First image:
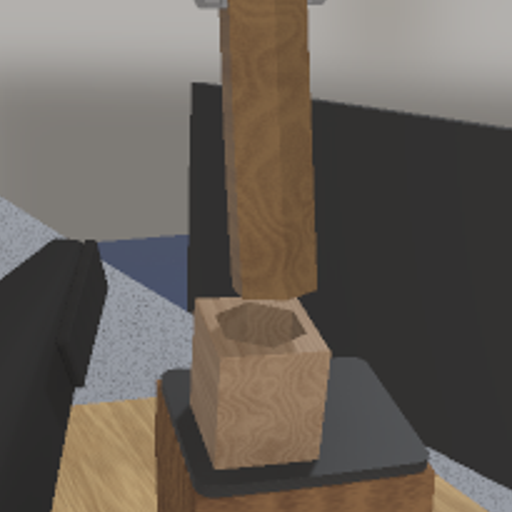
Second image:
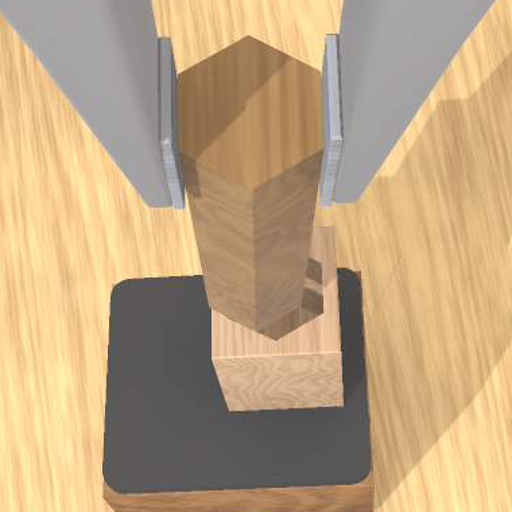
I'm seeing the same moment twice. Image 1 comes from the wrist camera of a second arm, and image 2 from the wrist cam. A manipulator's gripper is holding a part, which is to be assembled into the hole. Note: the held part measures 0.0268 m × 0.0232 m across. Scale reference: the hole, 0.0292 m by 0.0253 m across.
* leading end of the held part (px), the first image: (274, 288)
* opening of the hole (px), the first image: (260, 324)
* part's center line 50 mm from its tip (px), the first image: (266, 124)
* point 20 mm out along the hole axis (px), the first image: (265, 265)
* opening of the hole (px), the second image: (274, 290)
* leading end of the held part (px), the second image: (254, 280)
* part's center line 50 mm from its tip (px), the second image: (252, 214)
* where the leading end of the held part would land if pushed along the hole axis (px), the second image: (258, 299)
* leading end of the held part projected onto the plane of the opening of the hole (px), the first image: (271, 319)
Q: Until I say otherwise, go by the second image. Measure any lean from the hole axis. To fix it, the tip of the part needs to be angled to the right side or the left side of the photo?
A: It needs to be angled to the right side.
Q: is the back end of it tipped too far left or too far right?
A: right
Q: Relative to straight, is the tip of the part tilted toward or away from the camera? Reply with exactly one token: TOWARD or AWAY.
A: AWAY
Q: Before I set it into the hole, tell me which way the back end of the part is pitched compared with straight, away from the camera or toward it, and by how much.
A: Toward the camera by 12°
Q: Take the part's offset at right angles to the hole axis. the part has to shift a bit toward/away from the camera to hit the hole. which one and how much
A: away, 1.8 mm
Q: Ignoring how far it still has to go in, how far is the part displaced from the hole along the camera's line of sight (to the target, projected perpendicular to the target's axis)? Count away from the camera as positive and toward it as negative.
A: -1.8 mm
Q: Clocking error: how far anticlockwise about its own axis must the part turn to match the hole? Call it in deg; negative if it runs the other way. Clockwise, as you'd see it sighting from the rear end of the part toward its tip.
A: 0
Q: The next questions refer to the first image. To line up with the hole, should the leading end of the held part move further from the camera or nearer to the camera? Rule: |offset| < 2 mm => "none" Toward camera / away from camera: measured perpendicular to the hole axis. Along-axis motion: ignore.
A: nearer
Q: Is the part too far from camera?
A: Yes
